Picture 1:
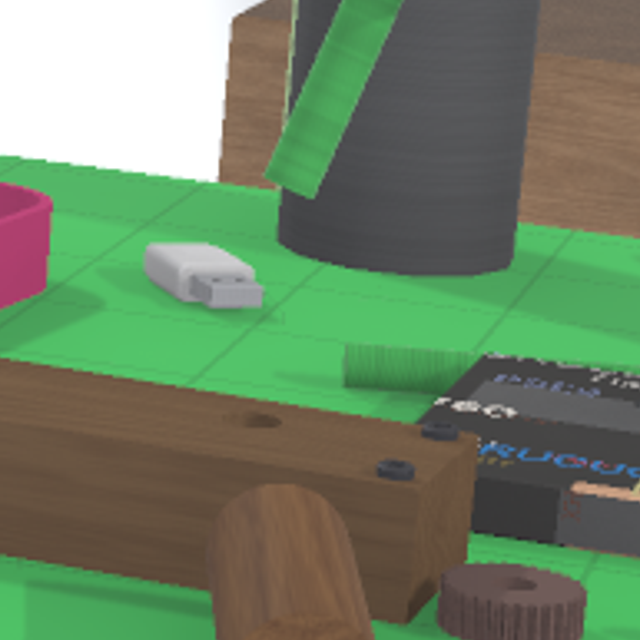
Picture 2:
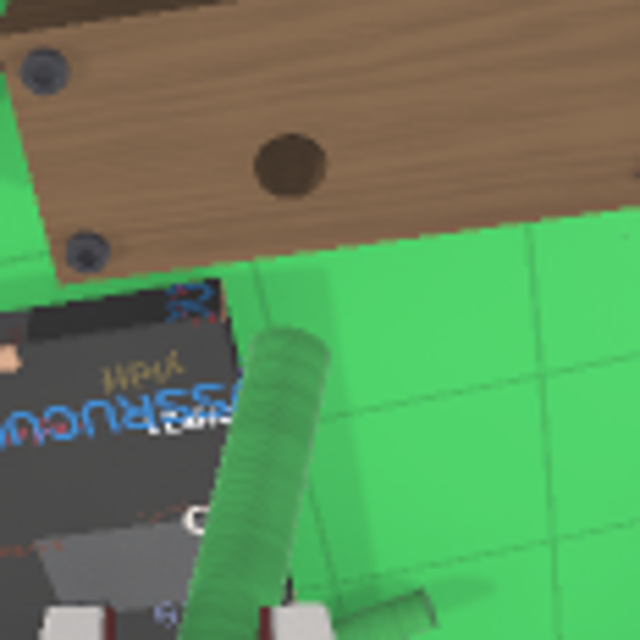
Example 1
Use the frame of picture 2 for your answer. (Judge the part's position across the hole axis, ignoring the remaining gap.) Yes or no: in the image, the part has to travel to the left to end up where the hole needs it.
No
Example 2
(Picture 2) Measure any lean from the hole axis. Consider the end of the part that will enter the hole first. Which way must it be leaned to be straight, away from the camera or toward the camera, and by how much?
Away from the camera, 14°
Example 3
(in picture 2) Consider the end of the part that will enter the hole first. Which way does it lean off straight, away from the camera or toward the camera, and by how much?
Toward the camera, 14°
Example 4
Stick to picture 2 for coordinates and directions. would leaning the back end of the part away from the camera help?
no
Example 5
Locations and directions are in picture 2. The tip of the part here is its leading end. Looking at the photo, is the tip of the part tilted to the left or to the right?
To the right.
